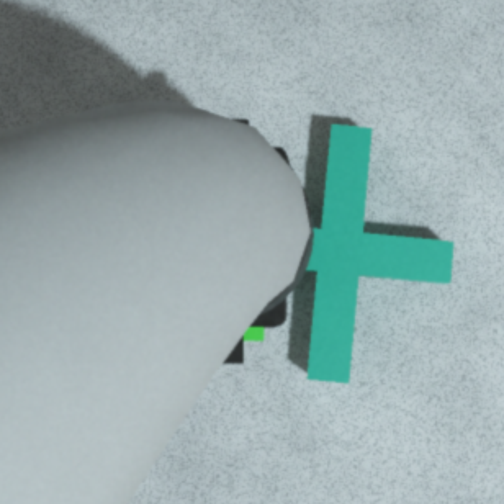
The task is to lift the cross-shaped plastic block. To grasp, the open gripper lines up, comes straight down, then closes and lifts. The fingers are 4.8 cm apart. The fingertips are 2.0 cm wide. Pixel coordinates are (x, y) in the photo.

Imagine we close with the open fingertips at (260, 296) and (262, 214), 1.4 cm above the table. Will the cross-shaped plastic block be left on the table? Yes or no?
No
